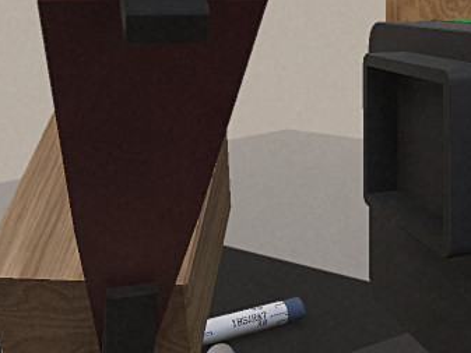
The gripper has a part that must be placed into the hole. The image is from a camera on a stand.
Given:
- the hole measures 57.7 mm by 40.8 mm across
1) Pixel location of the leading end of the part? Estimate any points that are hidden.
x=212, y=239
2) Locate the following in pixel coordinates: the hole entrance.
x=400, y=144
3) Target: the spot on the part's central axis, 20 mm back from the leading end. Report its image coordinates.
x=133, y=236
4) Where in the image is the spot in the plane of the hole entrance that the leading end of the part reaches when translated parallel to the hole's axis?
x=400, y=217
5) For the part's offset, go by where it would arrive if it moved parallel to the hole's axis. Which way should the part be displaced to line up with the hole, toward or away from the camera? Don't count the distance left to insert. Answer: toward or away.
toward
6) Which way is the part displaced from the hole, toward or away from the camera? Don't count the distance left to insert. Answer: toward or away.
away
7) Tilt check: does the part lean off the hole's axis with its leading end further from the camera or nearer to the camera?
Nearer
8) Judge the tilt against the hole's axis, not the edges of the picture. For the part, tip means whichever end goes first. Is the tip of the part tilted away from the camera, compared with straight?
No
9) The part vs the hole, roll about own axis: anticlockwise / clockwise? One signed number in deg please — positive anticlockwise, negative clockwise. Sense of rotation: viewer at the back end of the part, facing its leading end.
-36
